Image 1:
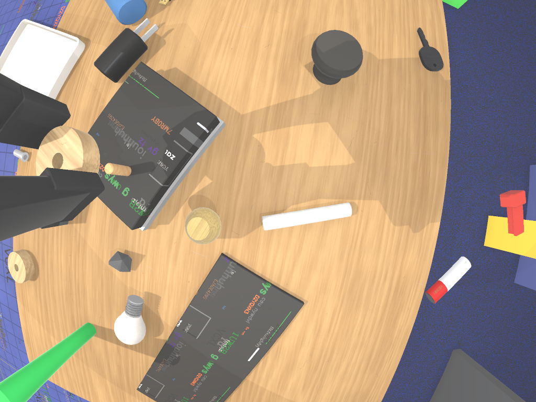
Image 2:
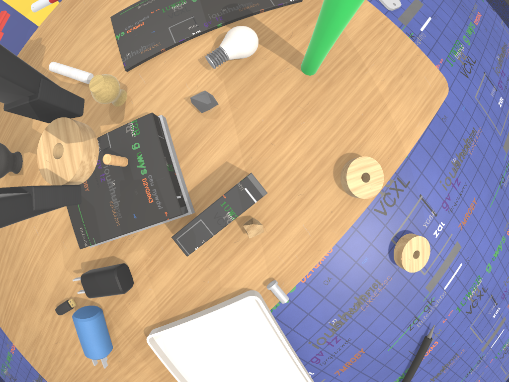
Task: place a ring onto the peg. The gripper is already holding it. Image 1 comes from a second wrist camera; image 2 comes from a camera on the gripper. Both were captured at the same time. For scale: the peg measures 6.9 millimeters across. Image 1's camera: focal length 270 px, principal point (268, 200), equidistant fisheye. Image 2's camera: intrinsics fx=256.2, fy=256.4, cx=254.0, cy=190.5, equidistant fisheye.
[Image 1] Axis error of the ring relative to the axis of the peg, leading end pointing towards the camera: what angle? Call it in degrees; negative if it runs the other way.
0
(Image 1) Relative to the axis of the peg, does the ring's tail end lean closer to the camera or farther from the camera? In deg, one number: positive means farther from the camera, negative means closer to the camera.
0
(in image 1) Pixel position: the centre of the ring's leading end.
(75, 163)
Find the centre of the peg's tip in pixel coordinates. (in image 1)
(108, 168)
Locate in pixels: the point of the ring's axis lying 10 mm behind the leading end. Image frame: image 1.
(63, 161)
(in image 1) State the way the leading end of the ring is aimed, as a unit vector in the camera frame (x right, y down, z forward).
[-0.01, -0.03, 1.00]
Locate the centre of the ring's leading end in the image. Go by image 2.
(74, 153)
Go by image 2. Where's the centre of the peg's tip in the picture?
(106, 159)
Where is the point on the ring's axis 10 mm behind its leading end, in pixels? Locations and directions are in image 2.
(63, 151)
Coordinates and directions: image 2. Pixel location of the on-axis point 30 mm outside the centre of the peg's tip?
(78, 154)
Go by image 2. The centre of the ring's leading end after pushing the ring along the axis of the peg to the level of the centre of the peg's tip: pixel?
(106, 159)
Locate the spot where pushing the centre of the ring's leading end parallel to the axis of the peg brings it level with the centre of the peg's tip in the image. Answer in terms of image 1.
(108, 168)
